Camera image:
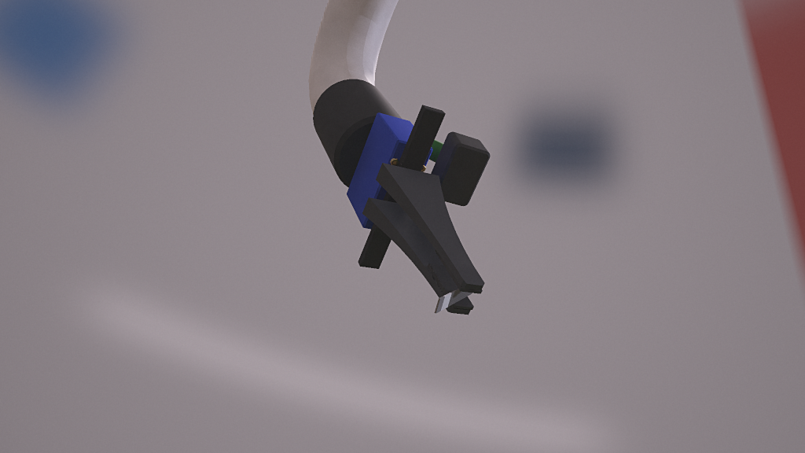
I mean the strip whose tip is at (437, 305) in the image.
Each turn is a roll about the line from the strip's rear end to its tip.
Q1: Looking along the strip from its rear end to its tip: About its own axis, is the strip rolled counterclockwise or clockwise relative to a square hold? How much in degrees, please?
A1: 8.9° clockwise

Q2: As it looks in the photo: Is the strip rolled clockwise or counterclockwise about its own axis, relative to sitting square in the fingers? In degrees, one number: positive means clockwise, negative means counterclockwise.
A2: -8.9

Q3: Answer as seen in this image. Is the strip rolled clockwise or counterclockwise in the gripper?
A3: counterclockwise

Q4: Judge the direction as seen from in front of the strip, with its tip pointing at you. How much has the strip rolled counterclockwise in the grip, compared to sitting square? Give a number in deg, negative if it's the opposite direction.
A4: 8.9
